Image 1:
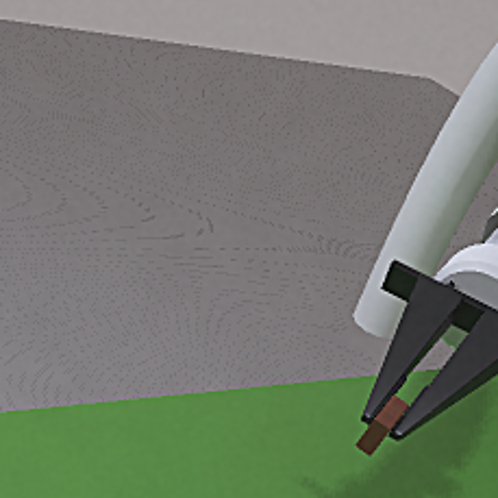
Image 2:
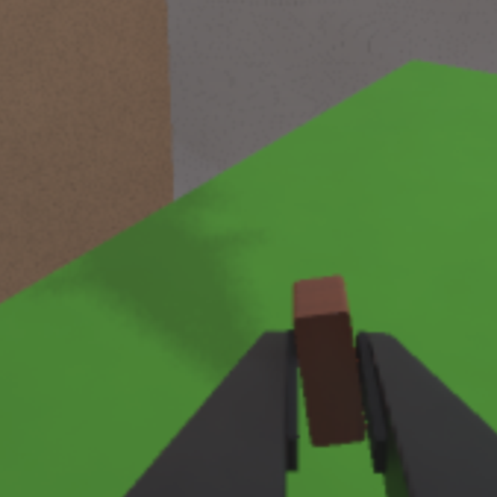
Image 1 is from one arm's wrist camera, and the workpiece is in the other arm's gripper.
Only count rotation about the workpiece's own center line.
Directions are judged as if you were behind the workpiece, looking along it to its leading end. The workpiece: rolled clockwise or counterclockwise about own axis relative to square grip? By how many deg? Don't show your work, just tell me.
9 degrees counterclockwise

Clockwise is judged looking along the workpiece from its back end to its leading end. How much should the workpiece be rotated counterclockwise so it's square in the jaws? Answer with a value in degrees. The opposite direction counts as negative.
-9

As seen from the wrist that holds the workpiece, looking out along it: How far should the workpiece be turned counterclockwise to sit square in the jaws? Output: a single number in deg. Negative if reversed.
-9

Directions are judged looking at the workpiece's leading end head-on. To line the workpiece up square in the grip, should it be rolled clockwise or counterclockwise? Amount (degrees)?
9 degrees counterclockwise
